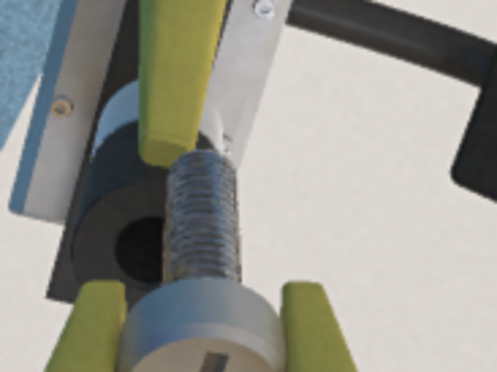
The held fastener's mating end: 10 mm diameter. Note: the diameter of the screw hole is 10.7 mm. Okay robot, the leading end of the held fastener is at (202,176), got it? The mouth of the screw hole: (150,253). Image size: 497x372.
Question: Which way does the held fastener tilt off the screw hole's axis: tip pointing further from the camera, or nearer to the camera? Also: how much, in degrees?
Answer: Nearer, 11°
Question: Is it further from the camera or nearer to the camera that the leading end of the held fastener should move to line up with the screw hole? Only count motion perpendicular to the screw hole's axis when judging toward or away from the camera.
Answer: Further
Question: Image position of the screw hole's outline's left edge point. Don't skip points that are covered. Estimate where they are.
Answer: (113,252)
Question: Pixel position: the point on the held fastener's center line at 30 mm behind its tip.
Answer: (202,332)
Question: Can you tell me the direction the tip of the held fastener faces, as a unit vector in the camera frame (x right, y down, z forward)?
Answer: [-0.06, -0.39, 0.92]
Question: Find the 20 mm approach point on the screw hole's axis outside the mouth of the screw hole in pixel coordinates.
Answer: (144,334)
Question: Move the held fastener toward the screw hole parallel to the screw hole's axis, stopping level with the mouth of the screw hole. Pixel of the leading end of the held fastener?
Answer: (202,173)
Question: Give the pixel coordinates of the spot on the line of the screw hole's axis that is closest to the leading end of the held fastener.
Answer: (150,256)
